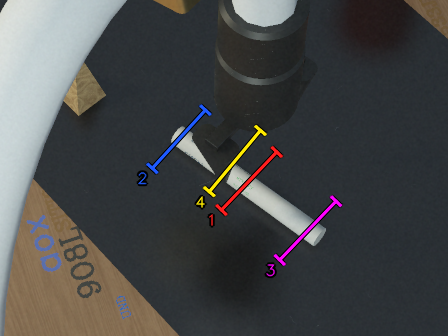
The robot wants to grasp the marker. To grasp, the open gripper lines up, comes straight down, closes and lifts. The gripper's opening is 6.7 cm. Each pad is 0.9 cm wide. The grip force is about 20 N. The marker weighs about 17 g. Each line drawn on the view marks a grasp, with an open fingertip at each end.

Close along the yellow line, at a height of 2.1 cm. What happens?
The fingers miss it, and close on air.
